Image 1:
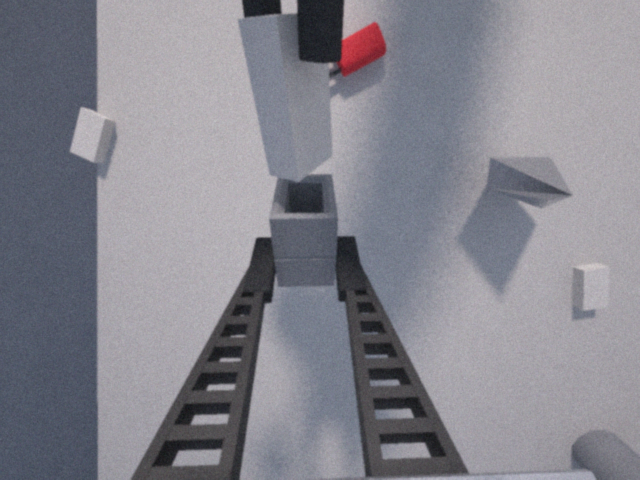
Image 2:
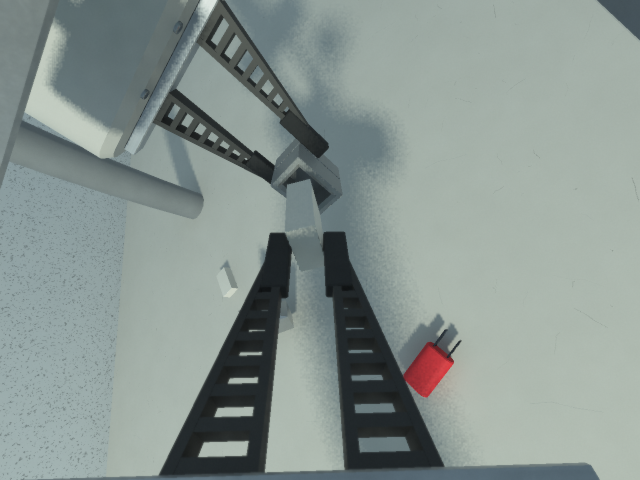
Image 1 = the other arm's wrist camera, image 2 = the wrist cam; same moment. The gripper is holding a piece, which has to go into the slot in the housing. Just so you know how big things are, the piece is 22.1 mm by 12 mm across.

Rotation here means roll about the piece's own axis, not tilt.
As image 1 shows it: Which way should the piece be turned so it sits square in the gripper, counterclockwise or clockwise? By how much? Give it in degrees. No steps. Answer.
clockwise, 13°
